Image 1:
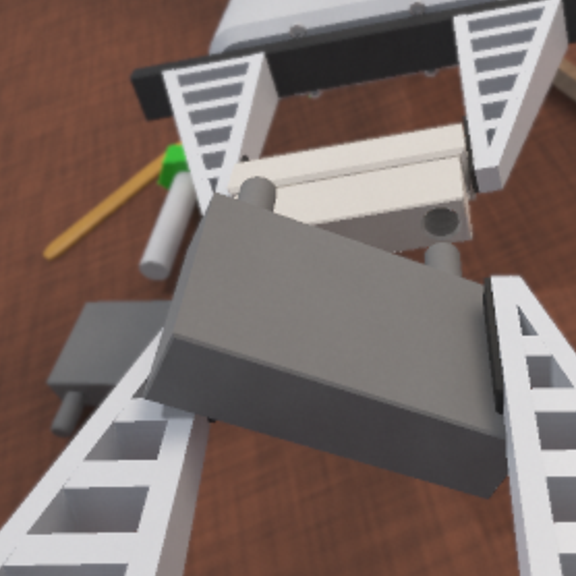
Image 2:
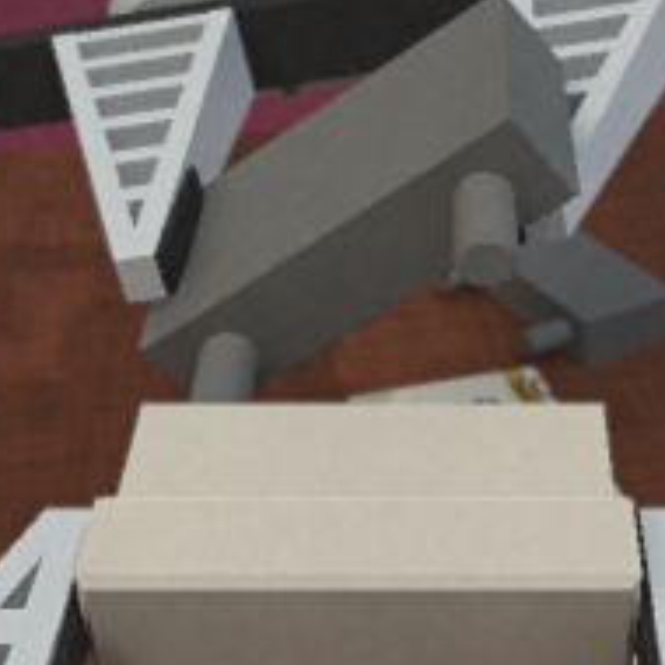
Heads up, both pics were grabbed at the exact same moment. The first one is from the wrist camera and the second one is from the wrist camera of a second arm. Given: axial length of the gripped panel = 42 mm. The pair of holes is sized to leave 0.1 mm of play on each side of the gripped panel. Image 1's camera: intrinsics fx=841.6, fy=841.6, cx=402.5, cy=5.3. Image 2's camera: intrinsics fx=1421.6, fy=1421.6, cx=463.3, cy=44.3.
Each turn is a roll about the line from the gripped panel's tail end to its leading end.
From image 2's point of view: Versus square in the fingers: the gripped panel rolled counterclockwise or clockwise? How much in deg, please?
Counterclockwise, 27°

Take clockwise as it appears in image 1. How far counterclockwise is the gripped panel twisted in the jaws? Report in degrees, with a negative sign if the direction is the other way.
-27

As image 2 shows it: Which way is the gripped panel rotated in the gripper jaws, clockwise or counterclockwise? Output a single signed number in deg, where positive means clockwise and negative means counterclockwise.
-27
